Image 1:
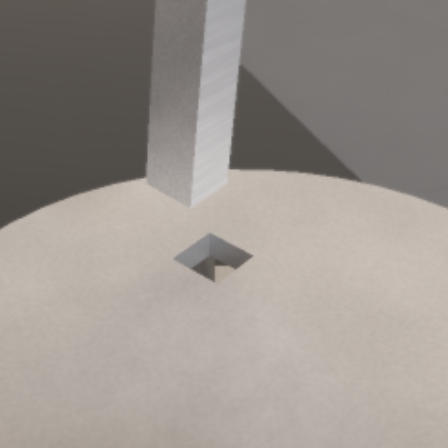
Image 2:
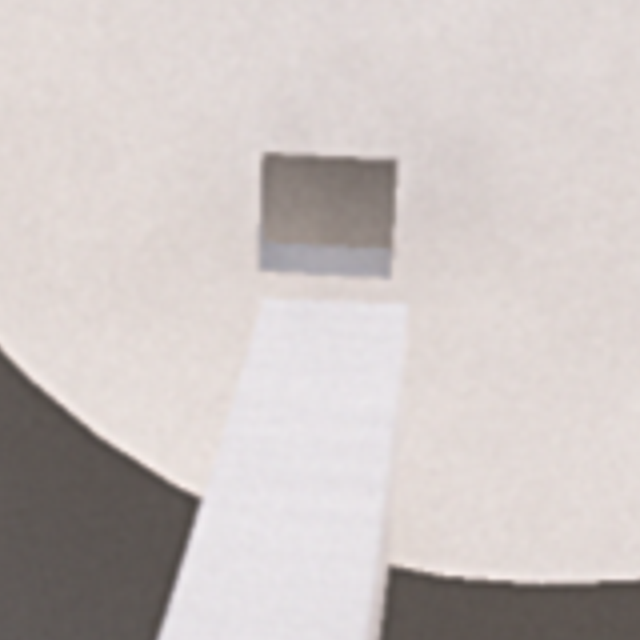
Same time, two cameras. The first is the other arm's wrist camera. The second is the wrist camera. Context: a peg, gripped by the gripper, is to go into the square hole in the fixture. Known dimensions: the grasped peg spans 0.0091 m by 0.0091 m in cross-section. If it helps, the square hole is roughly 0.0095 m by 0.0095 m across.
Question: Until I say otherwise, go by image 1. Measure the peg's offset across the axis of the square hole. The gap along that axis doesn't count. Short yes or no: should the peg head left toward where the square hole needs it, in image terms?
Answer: No
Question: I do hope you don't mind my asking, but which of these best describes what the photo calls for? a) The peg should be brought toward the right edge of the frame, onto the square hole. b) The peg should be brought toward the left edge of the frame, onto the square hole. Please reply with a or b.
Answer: a
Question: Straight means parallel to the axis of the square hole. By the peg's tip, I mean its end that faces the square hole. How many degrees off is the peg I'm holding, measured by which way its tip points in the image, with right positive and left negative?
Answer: -3°
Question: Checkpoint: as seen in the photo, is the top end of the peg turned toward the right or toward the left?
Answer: right
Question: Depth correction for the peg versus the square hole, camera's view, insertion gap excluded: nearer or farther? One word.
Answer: nearer
